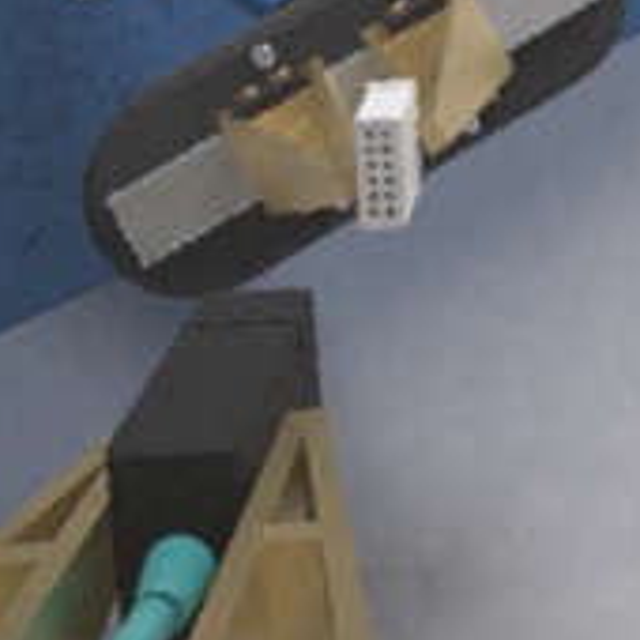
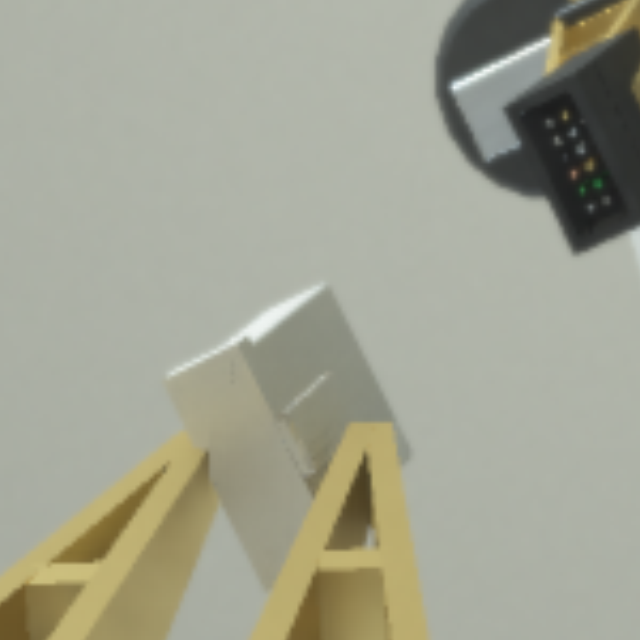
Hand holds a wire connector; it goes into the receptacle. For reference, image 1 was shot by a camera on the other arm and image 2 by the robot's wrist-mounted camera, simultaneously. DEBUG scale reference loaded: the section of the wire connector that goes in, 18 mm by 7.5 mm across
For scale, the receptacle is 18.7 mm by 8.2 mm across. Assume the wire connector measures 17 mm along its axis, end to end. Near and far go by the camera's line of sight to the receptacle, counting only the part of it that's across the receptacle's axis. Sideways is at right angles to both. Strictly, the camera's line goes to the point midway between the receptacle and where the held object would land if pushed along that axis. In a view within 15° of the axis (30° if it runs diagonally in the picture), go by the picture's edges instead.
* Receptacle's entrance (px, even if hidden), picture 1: (267, 388)
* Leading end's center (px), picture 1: (380, 173)
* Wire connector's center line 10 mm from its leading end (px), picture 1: (388, 152)
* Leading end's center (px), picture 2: (339, 382)
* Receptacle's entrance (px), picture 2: (574, 165)
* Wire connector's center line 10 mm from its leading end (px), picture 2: (290, 429)
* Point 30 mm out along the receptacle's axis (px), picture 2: (497, 238)
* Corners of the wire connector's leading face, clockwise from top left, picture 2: (264, 311), (328, 279), (416, 455), (350, 485)
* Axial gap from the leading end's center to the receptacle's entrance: 68.6 mm
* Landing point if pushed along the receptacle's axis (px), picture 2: (564, 170)
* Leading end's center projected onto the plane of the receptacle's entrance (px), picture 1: (282, 388)

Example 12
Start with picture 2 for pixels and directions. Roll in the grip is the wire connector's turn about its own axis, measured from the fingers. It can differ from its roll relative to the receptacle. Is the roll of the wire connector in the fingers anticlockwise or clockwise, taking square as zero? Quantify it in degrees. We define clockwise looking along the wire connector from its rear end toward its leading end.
Anticlockwise, 26°

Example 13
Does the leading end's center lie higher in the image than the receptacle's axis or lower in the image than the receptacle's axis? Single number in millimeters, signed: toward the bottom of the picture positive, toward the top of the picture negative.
0.9

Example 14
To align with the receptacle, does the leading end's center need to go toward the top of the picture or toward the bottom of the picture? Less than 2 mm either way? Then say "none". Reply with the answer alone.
none

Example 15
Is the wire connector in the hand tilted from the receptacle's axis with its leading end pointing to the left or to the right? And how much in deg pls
Left, 1°

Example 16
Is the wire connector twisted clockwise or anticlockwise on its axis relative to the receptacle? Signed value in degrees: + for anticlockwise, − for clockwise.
1

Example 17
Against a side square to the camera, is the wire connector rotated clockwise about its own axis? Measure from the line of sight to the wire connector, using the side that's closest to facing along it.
Yes

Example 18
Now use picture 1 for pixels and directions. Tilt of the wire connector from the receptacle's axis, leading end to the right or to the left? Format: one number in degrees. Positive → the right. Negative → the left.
1
